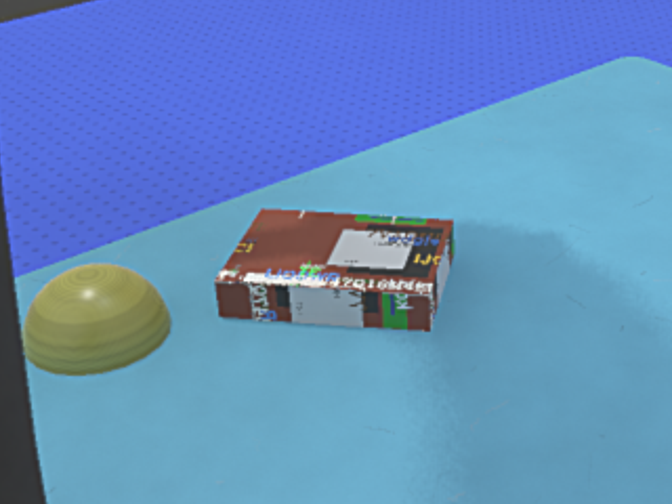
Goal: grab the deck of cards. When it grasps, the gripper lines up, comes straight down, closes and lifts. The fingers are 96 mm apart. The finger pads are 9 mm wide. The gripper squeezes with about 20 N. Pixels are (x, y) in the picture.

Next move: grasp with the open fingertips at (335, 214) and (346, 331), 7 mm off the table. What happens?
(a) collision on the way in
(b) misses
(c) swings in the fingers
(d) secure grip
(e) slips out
d
